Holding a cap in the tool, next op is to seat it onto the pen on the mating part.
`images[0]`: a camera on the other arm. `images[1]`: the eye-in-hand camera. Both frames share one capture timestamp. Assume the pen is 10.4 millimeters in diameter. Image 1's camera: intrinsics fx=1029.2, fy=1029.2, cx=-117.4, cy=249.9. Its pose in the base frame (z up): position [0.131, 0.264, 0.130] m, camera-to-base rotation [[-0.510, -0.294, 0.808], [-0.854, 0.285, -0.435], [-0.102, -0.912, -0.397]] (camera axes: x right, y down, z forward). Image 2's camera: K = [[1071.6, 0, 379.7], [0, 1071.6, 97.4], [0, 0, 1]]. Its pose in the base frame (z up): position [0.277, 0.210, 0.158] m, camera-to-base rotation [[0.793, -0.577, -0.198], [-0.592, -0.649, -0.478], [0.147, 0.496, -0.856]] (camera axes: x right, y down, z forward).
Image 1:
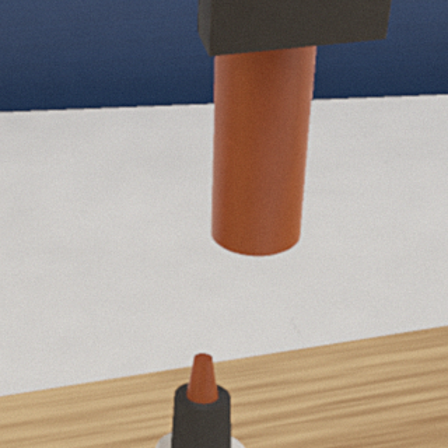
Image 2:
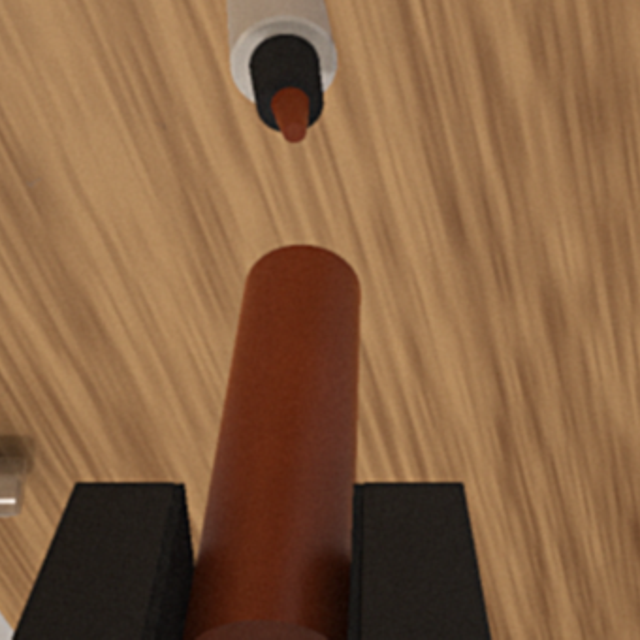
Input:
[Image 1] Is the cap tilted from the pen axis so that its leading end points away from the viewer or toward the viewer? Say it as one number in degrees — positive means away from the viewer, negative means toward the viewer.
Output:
9

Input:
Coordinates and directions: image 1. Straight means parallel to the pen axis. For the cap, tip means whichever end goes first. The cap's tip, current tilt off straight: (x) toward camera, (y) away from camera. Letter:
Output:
y

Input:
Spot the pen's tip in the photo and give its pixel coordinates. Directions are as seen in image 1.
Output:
(203, 357)

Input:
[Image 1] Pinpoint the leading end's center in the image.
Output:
(254, 234)

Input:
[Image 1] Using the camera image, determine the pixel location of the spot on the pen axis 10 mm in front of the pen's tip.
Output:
(204, 304)

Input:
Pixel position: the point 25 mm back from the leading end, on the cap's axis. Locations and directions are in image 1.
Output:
(262, 89)

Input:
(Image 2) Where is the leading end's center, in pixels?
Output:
(303, 289)

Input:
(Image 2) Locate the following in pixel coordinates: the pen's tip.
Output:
(294, 133)

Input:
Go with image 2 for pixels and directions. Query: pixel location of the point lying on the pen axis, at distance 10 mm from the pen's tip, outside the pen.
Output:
(301, 175)

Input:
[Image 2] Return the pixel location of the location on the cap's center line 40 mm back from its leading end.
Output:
(272, 596)

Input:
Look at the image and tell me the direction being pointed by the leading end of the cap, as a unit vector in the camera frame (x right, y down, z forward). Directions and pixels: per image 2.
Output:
[0.00, -0.48, 0.88]

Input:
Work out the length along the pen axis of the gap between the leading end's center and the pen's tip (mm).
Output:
22.6 mm

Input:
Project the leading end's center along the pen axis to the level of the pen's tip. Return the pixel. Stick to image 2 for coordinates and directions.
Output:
(288, 180)

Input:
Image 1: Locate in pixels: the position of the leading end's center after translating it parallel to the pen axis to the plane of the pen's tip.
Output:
(249, 358)

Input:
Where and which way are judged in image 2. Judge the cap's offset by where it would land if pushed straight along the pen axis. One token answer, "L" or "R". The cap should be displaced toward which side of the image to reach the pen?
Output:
R

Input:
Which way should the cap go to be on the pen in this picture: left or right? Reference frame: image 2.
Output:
right

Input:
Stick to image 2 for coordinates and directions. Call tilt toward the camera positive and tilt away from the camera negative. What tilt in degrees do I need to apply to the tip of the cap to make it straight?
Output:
+2°

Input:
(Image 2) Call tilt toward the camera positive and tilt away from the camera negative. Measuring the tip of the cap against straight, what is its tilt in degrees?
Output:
-2°

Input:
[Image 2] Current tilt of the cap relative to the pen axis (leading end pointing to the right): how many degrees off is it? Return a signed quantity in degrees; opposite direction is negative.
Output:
8

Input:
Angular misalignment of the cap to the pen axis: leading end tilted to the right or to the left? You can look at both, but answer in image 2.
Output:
Right
